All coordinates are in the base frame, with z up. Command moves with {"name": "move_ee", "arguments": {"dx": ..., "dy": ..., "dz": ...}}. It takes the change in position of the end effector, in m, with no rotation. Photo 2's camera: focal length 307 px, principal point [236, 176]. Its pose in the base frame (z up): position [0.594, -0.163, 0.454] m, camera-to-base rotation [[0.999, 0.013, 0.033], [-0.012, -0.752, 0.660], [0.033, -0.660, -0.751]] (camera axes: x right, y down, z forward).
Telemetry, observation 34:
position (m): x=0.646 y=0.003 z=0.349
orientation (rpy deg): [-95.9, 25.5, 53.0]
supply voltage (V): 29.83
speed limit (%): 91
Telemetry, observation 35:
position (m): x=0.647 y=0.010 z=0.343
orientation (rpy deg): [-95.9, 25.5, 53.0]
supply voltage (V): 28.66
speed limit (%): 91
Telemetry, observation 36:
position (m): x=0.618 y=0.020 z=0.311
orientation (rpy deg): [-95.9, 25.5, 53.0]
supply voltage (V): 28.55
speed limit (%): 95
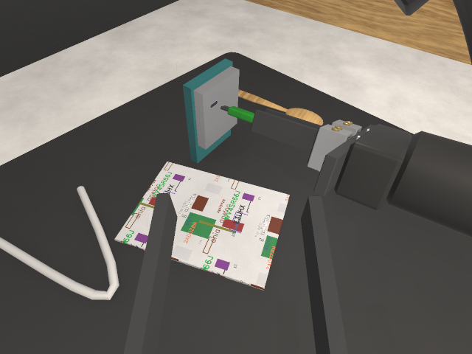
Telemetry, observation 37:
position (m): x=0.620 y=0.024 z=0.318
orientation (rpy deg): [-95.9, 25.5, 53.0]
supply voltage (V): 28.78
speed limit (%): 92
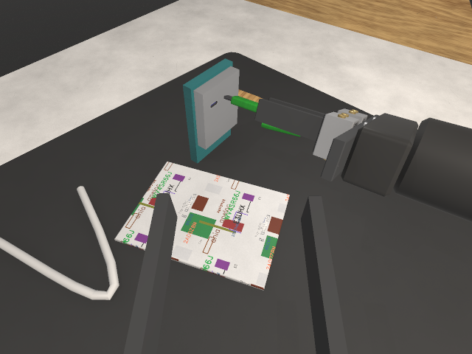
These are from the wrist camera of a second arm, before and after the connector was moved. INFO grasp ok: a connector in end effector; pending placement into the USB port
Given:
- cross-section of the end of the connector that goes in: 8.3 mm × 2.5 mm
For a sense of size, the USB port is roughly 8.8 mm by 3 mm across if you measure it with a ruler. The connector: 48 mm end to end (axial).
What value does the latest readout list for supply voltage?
28.78 V

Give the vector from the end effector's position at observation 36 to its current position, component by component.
x=0.002 y=0.004 z=0.007

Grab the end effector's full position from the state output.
x=0.620 y=0.024 z=0.318
